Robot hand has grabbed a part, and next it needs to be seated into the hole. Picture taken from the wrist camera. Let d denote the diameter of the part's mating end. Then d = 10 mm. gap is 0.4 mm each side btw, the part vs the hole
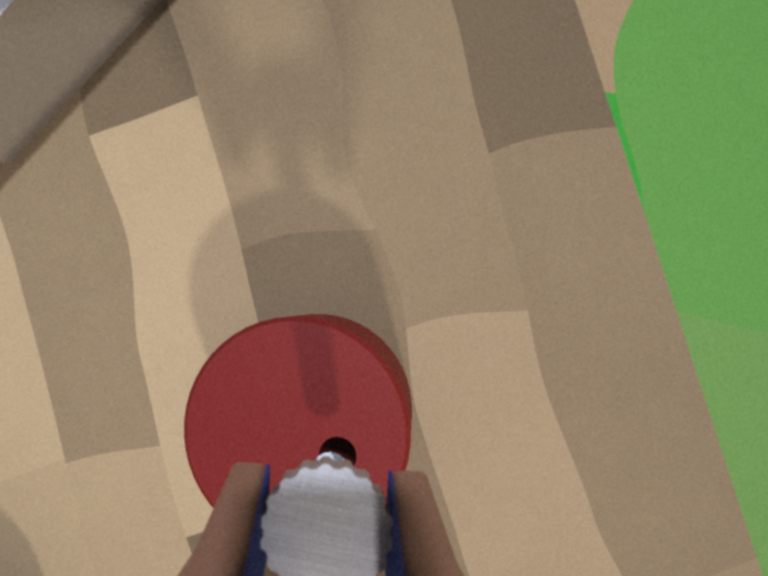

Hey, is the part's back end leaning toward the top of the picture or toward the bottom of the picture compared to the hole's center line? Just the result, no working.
Up
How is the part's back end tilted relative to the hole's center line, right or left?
Right
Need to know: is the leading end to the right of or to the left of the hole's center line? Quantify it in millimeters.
0 mm
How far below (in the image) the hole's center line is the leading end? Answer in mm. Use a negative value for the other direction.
0
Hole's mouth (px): [337, 455]
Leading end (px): [330, 470]
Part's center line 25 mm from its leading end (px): [328, 492]
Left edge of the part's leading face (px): [311, 470]
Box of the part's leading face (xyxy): [311, 452, 348, 489]
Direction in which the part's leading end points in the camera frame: [0.04, 0.09, 1.00]
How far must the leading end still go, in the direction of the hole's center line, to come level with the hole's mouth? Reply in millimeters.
Hard to tell when looking along the axis: probably 8 to 29 mm. A look from the side would help.
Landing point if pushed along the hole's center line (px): [337, 456]
